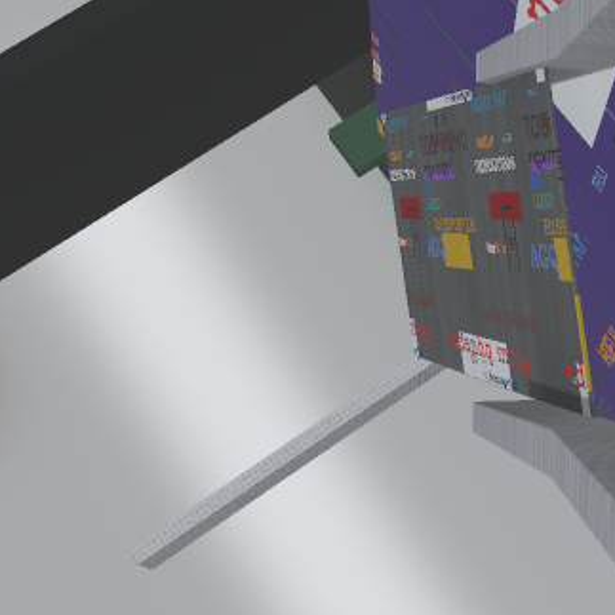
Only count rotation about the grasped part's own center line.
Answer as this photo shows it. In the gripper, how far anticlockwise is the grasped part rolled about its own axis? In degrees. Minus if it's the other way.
+9.5
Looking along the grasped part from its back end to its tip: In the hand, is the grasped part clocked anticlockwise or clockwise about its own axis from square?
anticlockwise
